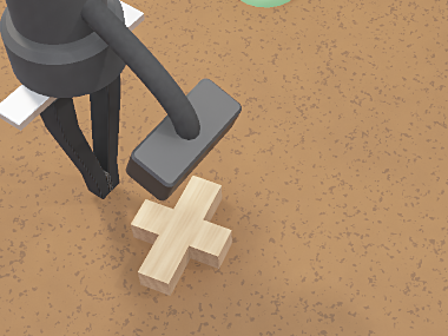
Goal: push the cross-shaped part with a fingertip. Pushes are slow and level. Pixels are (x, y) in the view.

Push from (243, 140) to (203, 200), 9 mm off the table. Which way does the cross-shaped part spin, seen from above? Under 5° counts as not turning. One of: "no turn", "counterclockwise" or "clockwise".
no turn
